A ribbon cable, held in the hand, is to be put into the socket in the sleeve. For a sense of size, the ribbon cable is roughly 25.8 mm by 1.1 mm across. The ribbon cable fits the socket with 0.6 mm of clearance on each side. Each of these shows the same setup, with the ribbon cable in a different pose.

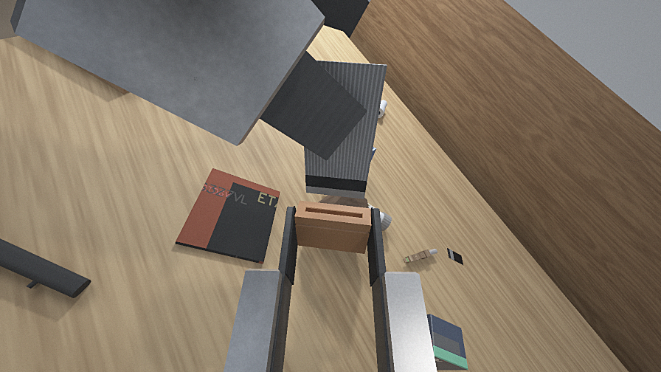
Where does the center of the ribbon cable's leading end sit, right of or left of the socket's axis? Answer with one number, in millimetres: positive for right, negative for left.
0.1

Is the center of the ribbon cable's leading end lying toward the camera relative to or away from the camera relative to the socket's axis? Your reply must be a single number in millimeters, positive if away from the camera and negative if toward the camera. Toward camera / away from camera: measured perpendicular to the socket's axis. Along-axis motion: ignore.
0.0

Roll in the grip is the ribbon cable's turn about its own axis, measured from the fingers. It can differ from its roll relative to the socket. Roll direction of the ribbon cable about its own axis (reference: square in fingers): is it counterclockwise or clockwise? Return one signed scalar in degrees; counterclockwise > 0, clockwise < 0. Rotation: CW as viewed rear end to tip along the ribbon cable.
-30

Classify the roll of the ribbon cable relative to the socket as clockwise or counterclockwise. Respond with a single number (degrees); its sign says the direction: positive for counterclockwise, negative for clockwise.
0

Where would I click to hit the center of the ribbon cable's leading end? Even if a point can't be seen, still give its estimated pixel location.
(335, 195)

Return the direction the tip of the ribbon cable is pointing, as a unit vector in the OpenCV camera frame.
[-0.03, 0.76, 0.65]

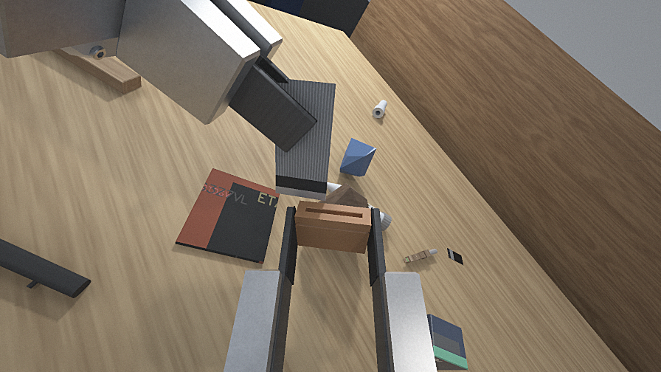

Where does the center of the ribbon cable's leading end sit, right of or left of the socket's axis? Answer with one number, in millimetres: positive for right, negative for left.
-16.1

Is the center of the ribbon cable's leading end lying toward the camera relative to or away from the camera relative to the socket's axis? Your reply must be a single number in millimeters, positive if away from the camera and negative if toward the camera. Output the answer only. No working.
10.8

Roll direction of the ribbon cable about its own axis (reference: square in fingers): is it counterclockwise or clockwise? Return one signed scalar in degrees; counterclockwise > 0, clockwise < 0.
0

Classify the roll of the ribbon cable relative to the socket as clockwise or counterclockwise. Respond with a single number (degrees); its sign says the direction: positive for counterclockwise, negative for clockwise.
-3

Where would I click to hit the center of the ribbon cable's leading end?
(300, 196)

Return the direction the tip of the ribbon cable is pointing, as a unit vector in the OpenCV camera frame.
[-0.09, 0.90, 0.43]

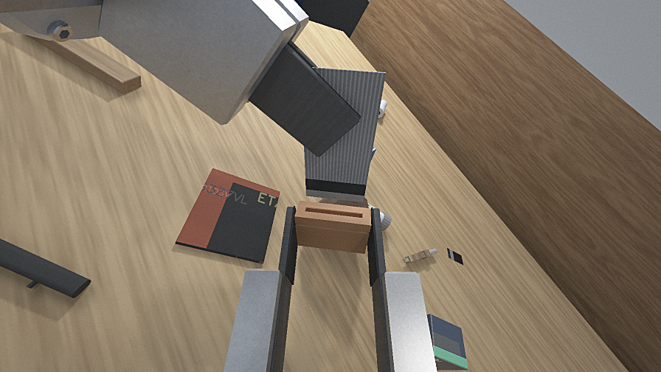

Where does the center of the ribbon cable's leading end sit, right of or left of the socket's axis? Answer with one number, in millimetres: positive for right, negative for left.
0.0

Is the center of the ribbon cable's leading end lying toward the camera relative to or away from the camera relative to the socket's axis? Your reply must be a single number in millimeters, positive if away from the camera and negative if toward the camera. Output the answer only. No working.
0.0

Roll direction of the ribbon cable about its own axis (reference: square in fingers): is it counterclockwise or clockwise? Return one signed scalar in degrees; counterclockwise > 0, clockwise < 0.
0

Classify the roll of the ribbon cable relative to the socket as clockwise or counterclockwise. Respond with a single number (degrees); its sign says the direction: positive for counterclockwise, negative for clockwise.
0

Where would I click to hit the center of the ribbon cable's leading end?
(334, 198)

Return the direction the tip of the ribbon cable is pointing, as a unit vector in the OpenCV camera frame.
[-0.03, 0.76, 0.65]

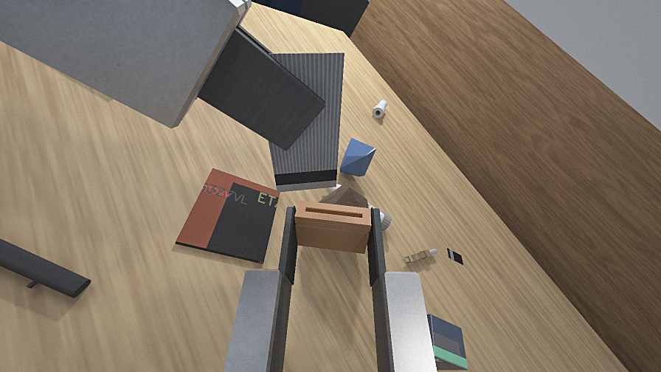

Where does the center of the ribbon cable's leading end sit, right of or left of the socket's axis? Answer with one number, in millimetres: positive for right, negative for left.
-12.2

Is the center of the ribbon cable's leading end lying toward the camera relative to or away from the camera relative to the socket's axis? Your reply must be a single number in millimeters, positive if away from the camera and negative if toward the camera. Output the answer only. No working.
1.5

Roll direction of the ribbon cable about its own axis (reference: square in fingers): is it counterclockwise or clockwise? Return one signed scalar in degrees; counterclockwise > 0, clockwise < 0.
0

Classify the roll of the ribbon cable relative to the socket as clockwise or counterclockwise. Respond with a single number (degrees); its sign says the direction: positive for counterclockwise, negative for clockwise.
17

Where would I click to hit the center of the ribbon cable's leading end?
(307, 188)

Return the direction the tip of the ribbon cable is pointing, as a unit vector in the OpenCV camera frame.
[-0.03, 0.73, 0.69]

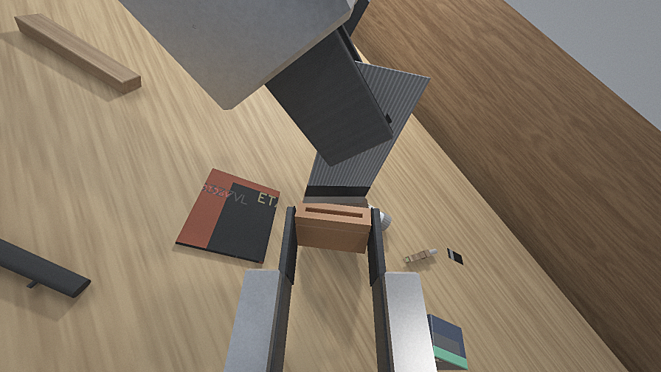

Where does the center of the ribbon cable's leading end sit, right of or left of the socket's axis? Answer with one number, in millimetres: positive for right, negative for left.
-0.4

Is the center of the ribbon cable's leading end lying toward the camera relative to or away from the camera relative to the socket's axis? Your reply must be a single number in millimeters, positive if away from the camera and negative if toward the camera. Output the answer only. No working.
-7.5

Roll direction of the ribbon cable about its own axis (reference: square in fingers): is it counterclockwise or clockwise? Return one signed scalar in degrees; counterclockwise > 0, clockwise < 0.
21

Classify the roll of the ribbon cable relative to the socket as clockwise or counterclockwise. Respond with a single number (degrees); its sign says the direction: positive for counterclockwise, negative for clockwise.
21

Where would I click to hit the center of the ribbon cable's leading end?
(333, 202)

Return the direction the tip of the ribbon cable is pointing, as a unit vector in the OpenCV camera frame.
[-0.26, 0.68, 0.68]
